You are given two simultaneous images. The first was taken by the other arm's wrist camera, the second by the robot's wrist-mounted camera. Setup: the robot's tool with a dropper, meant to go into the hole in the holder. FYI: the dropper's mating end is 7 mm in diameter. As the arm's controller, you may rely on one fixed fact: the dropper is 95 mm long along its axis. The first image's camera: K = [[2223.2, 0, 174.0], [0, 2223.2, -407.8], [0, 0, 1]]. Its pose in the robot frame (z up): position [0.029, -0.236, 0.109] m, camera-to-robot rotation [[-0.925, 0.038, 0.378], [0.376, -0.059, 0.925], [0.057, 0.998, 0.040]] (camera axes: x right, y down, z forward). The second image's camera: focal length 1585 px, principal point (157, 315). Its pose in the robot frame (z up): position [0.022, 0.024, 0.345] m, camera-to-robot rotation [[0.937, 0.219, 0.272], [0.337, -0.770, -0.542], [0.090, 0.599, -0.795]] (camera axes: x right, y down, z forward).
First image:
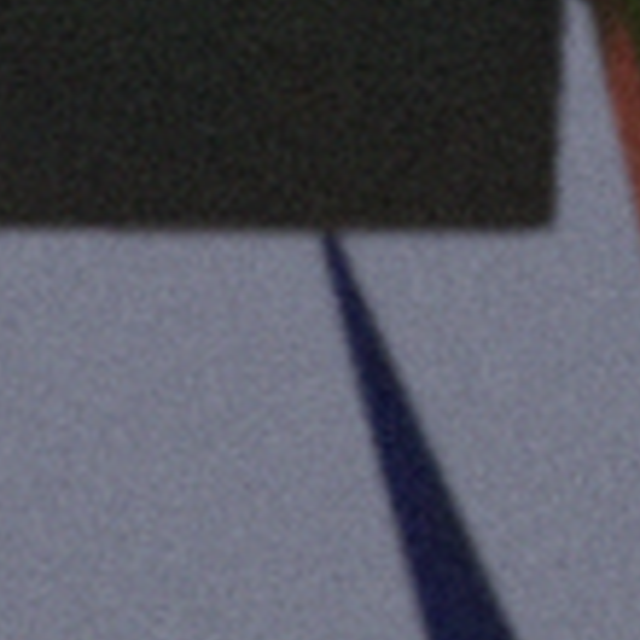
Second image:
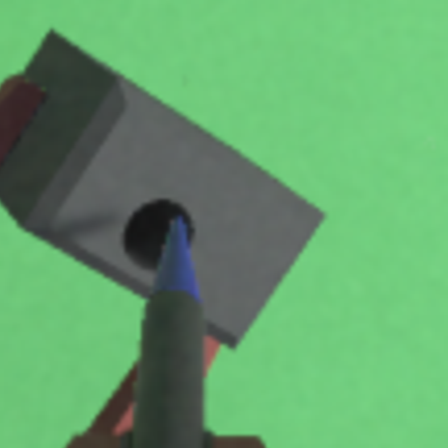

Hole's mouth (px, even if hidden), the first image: (284, 169)
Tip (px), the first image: (326, 232)
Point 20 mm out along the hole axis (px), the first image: (286, 394)
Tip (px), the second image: (177, 221)
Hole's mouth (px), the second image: (158, 235)
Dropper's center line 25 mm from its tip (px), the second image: (174, 283)
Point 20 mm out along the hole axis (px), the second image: (208, 283)
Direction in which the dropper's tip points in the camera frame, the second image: [0.03, -0.36, 0.93]
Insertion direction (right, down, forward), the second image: [-0.33, -0.36, 0.87]
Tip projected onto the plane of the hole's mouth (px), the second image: (157, 203)
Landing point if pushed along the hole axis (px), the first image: (326, 135)

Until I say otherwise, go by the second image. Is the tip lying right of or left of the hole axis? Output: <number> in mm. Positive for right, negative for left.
-0.2

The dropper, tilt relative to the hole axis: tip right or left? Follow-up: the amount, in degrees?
21° right

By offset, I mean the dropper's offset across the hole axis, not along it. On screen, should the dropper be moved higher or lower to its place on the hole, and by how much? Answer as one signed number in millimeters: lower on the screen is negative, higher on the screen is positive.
-4.9 mm

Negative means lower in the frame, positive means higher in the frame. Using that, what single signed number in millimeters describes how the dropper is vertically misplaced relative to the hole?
+4.9 mm

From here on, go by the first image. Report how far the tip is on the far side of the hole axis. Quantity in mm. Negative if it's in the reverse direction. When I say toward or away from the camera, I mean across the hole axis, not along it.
3.9

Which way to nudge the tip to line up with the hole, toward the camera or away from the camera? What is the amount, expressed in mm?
3.9 mm toward
